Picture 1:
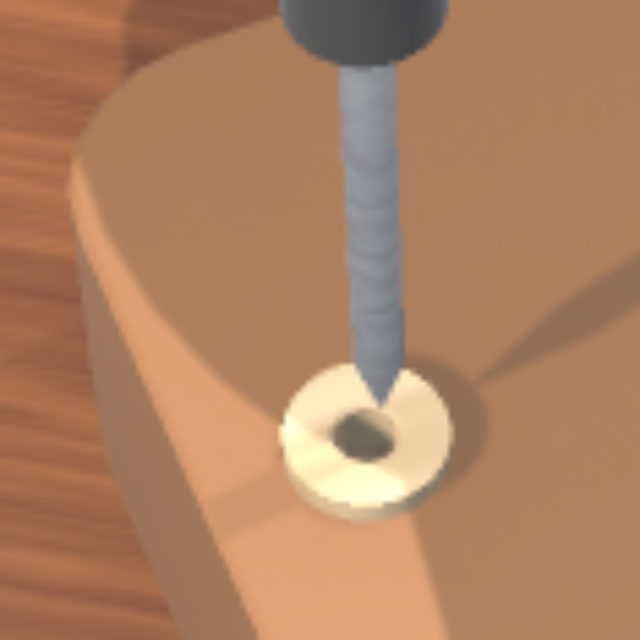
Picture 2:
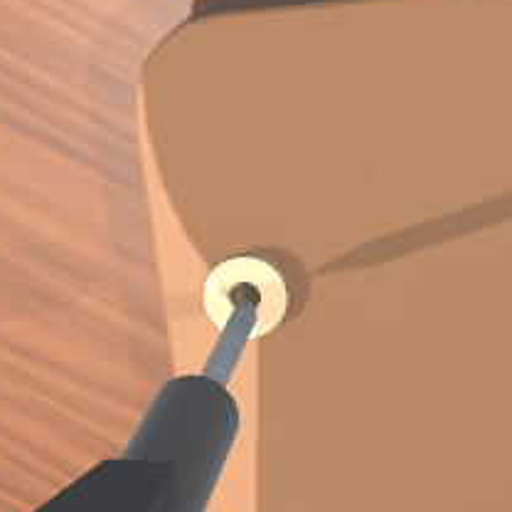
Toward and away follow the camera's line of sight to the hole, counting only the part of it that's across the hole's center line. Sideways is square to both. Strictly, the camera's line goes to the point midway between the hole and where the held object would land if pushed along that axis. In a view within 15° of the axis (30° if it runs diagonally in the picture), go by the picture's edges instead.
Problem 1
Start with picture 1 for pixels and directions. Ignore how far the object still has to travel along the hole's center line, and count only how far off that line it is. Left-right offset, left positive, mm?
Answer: -1.0 mm
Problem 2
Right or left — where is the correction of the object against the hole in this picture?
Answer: Left
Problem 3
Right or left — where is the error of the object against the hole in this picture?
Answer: Right
